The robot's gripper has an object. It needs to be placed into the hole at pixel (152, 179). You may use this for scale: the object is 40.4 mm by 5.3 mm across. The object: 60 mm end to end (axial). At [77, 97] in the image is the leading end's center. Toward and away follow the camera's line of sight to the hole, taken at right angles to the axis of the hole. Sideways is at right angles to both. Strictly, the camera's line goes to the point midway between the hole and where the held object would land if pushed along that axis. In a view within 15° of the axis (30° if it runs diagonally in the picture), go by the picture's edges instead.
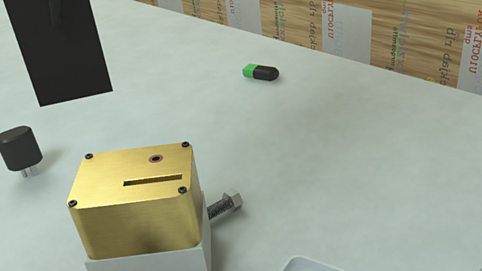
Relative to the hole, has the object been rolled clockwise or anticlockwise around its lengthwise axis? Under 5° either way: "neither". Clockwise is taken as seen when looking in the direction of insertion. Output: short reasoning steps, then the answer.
Across its leading end, its midline runs from [40, 105] to [112, 89]
Matched to the hole, that would run from [41, 101] to [112, 93]
So it's rolled about 16° anticlockwise
=> Anticlockwise
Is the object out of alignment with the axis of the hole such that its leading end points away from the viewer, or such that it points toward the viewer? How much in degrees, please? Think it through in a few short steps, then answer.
Leading end at [77, 97]
50 mm back along its center line: [49, 7]
If it were straight, that would be at [47, 9]
The difference has a component of 1.8 px away from the viewer
At about 0.52 px/mm, that's 1.8 / 0.52 = 3.5 mm
Its top leans asin(3.5 / 50) = 4° that way, so its leading end points toward the viewer
=> 4° toward
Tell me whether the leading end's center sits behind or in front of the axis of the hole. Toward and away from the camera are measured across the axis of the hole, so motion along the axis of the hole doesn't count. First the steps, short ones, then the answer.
Leading end at [77, 97], hole at [152, 179]
Gap along the axis ≈ 85.8 mm
Pushed straight in, it lands at [116, 213]
Its miss has a component of 22.1 px toward the viewer
Scale that way ≈ 0.83 px/mm
Offset = 22.1 / 0.83 = 26.6 mm
=> In front
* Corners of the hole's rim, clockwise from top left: [124, 180], [181, 173], [181, 179], [123, 186]
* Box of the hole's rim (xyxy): [123, 173, 181, 186]
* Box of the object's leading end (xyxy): [40, 88, 113, 107]
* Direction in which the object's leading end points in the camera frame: [0.10, 0.85, 0.52]
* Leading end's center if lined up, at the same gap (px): [123, 68]
